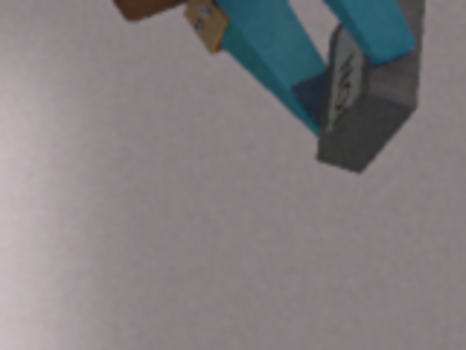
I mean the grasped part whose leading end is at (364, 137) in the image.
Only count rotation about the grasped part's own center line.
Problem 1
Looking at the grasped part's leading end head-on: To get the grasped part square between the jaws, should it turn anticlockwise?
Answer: yes

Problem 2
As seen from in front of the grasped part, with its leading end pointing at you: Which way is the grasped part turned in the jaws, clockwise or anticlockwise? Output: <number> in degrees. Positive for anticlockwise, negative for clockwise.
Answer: -5
